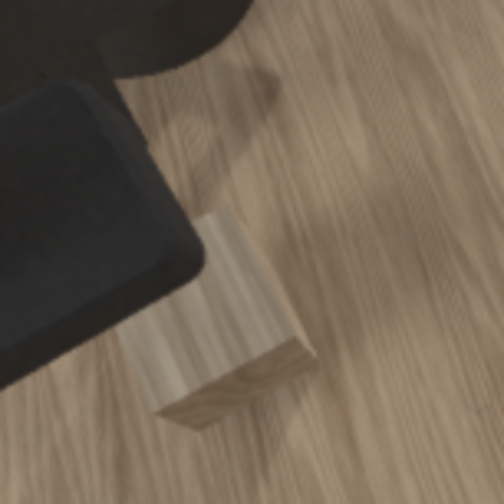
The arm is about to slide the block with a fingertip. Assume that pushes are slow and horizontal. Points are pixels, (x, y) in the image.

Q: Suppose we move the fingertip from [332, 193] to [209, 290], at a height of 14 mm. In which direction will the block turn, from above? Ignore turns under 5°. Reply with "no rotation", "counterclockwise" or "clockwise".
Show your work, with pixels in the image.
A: In the image, it goes mostly left.
The center of mass is at [213, 320]. Projected to the push's height, it's at [217, 324].
The push's line passes above the center of mass.
Pushing left, above the center of mass, turns it counterclockwise.
Answer: counterclockwise
